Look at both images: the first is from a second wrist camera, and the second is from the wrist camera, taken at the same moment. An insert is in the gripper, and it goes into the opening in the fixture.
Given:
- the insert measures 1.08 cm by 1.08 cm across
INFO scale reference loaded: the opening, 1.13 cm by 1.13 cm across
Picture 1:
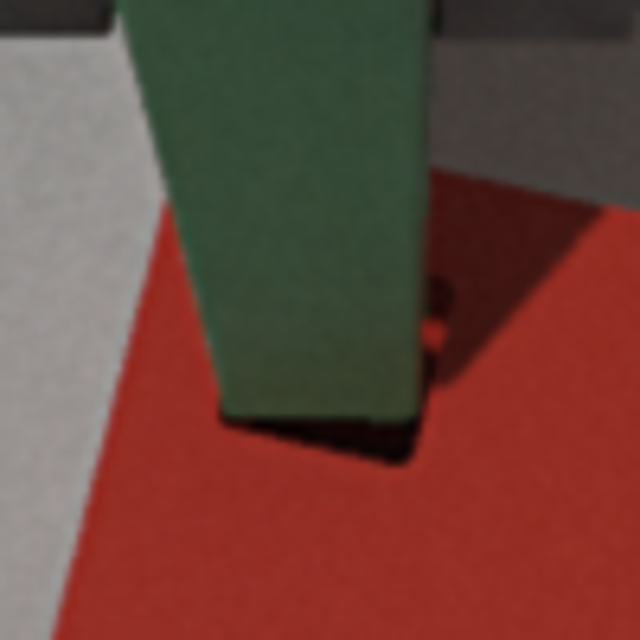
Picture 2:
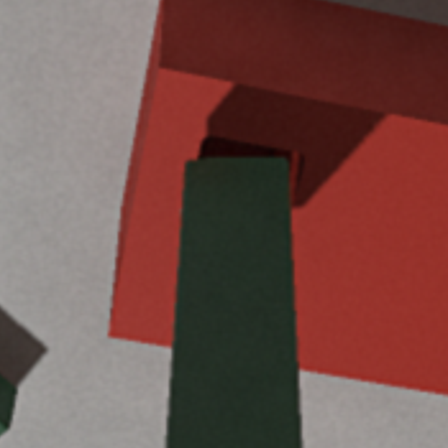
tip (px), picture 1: [321, 319]
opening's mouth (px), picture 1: [335, 352]
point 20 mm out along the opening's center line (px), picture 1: [338, 250]
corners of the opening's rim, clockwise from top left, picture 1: [260, 234], [457, 279], [411, 471], [212, 425]
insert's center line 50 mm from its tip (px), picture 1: [296, 72]
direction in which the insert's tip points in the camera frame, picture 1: [0.07, 0.17, 0.98]
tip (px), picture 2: [237, 204]
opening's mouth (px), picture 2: [243, 192]
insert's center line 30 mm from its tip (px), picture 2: [235, 369]
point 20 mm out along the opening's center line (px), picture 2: [248, 280]
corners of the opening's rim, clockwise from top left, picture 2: [202, 133], [307, 154], [282, 247], [181, 229]
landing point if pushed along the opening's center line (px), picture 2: [236, 186]
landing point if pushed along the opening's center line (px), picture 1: [321, 340]
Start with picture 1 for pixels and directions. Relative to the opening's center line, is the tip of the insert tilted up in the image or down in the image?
up
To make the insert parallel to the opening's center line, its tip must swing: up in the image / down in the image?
down
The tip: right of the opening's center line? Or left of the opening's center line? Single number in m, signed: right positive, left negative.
-0.0008
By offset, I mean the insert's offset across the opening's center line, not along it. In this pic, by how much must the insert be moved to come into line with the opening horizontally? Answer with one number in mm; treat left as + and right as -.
-0.8 mm
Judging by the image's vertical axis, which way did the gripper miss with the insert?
Up
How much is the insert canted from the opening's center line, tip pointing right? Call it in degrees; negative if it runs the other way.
+2
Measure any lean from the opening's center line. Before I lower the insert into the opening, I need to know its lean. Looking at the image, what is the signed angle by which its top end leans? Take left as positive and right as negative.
2°
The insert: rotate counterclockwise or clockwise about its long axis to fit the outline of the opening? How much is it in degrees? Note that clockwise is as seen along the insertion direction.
clockwise, 13°
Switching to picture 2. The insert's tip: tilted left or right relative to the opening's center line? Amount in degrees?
right, 2°
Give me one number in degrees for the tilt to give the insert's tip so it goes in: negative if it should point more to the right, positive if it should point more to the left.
+2°
